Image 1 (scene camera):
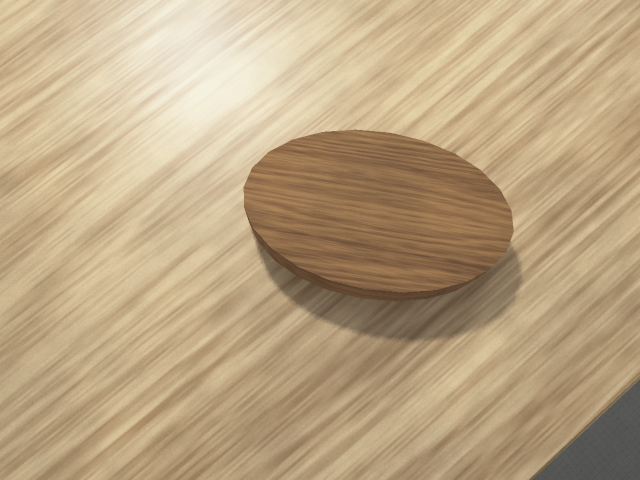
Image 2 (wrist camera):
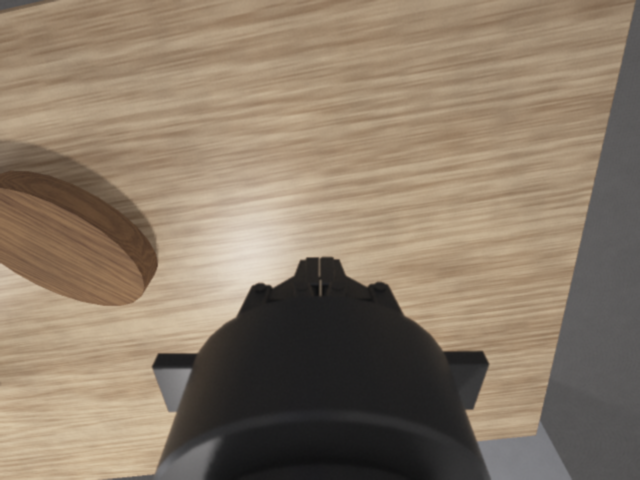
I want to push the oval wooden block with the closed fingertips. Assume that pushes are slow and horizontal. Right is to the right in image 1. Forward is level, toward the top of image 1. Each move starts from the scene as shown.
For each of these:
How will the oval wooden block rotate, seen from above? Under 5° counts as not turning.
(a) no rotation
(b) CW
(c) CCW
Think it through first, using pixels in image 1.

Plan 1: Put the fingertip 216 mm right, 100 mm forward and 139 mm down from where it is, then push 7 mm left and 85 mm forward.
Center of mass: (375, 216)
Path: (503, 322) to (483, 171)
Looking along the push, its line passes 64 mm right of the center of mass.
Pushing on the right turns it counterclockwise.
Answer: c

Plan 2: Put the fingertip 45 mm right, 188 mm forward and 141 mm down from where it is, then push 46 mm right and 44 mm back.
Center of mass: (375, 216)
Path: (190, 165) to (270, 242)
Looking along the push, its line passes 48 mm right of the center of mass.
Pushing on the right turns it counterclockwise.
Answer: c

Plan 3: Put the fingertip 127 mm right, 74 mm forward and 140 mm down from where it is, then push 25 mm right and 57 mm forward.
Center of mass: (375, 216)
Path: (338, 372) to (384, 265)
Looking along the push, its line passes 15 mm right of the center of mass.
Pushing on the right turns it counterclockwise.
Answer: c
